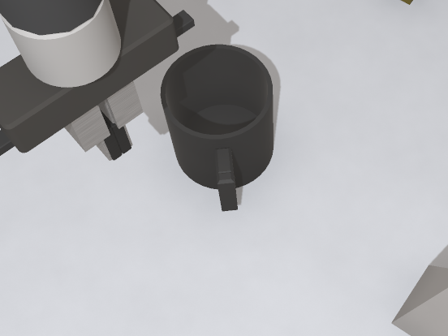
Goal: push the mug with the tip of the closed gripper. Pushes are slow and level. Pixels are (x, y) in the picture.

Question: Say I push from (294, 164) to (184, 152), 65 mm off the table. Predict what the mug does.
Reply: It slides, and turns clockwise by about 30° (seen from above).
